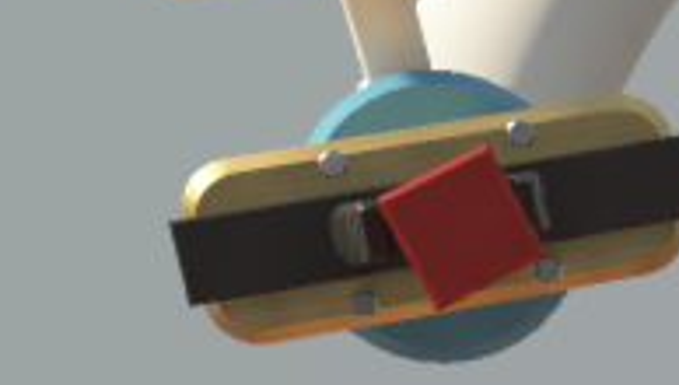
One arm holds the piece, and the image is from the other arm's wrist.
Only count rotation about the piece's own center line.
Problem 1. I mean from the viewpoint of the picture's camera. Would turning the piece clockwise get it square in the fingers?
yes
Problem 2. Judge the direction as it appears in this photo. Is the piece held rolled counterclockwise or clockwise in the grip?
counterclockwise
